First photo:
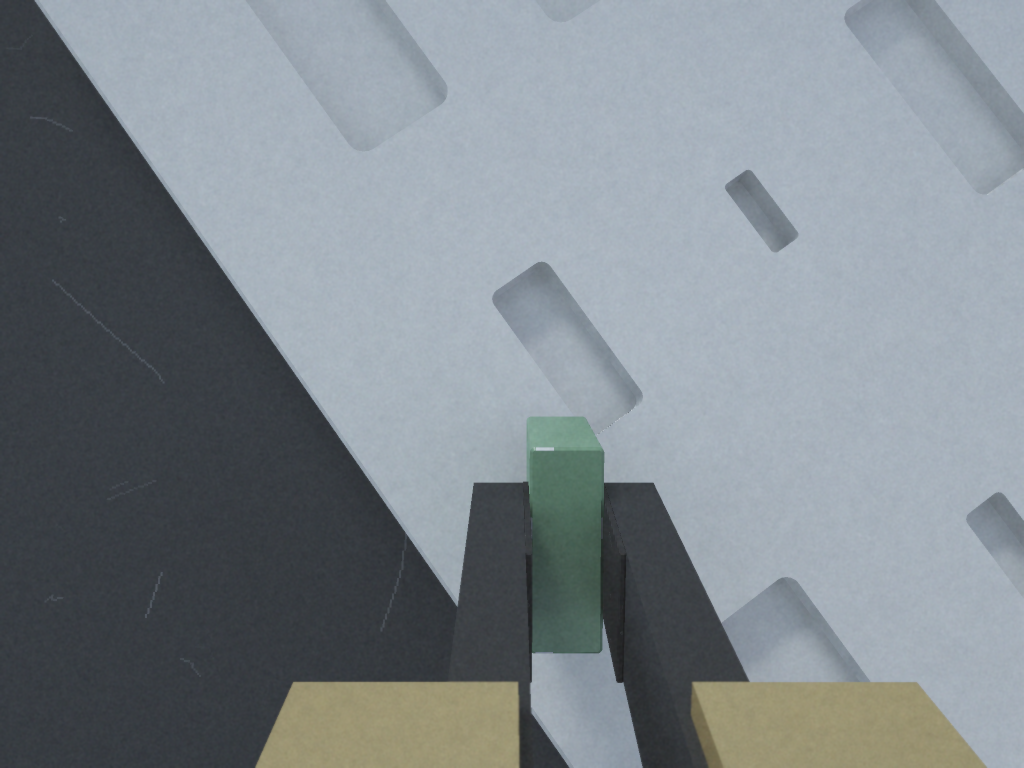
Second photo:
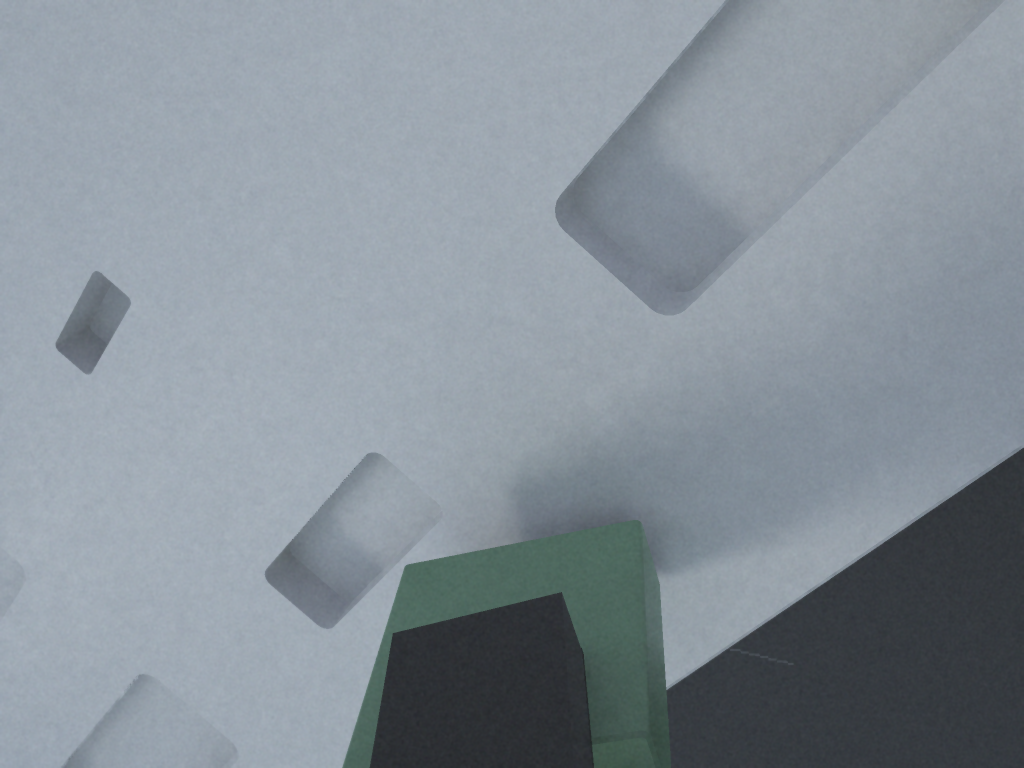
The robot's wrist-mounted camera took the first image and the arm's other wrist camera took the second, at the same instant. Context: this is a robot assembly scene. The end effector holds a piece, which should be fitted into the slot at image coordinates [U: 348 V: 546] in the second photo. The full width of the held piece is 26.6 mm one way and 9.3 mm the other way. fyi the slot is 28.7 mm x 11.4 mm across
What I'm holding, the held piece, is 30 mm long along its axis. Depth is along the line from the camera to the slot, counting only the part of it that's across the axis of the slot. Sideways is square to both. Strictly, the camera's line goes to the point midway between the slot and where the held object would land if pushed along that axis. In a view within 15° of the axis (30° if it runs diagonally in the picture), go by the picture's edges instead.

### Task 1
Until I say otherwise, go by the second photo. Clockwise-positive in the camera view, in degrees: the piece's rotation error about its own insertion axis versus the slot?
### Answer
35°
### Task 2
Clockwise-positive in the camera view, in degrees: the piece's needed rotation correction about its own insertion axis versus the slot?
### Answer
-35°
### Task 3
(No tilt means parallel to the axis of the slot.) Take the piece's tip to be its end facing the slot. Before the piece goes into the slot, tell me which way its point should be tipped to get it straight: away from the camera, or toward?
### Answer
Toward
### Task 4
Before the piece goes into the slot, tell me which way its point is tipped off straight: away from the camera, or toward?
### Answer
Away
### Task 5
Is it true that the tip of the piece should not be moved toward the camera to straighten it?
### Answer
No
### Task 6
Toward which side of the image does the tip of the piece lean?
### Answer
Left
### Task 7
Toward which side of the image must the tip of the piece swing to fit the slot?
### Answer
Right
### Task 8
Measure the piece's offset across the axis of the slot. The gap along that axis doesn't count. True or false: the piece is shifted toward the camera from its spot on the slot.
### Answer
True
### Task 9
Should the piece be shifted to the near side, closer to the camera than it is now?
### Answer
No
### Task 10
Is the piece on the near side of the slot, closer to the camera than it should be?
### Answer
Yes
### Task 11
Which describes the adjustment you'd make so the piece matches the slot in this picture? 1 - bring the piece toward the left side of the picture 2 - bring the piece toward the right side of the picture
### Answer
1
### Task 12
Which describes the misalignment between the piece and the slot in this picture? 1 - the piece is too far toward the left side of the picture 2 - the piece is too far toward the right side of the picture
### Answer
2
